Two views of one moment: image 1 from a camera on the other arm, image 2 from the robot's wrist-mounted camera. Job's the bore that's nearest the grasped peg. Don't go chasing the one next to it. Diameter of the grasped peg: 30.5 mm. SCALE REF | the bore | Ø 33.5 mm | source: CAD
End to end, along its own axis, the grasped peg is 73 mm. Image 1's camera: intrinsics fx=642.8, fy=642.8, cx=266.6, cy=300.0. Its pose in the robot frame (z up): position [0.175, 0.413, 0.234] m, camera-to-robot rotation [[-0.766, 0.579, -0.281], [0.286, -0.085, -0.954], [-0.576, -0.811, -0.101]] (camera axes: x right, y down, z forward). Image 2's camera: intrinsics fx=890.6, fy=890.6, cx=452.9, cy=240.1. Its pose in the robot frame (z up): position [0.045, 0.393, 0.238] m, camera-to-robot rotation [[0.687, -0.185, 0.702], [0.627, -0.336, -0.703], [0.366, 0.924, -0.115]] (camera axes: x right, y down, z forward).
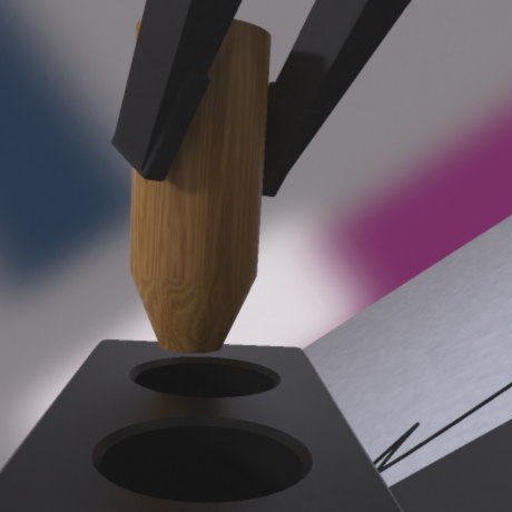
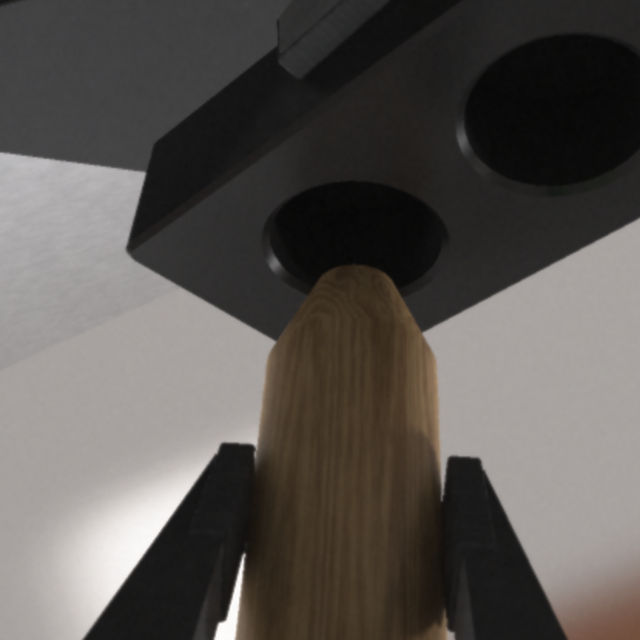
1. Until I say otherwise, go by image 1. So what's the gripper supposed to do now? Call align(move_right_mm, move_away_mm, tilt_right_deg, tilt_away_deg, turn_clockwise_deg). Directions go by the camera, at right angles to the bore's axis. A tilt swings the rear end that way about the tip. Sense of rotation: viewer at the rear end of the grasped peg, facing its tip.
align(4.0, -3.9, 0, 0, 0)
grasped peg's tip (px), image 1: (190, 346)
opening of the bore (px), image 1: (205, 374)
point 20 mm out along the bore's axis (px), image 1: (209, 292)
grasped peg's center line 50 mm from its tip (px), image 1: (200, 136)
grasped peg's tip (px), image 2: (355, 289)
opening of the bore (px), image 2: (356, 247)
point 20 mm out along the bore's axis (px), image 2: (353, 331)
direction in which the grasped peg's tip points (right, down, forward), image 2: [-0.04, -0.75, 0.67]
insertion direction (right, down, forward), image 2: [-0.04, -0.75, 0.67]
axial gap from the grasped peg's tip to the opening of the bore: 6 mm
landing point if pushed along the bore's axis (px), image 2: (356, 266)
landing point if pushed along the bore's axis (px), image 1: (189, 370)
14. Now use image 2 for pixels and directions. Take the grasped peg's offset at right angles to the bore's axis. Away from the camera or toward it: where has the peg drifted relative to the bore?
Away from it
